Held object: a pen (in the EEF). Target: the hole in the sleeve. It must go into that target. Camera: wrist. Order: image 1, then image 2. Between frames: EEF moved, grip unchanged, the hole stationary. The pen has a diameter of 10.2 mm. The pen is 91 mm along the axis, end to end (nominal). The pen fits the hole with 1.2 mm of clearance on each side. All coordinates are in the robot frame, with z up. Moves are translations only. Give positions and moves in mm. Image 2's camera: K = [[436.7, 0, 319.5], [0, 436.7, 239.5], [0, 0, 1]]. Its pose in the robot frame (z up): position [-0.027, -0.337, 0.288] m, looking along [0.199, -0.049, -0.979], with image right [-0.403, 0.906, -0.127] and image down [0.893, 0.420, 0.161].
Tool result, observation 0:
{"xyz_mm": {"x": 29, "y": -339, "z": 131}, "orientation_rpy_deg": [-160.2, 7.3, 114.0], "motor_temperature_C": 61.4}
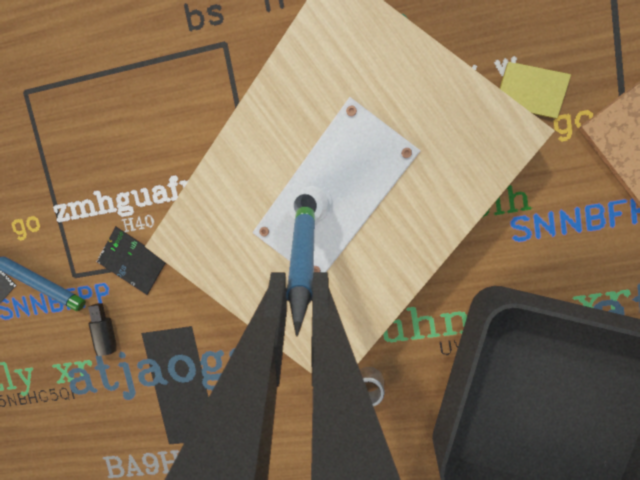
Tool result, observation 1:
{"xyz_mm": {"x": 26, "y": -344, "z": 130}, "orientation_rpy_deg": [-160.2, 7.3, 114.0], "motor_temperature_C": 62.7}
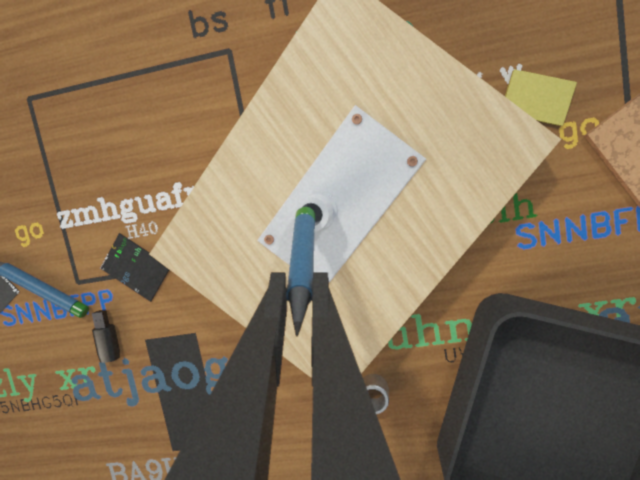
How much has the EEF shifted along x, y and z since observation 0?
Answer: {"x": -3, "y": -5, "z": -1}
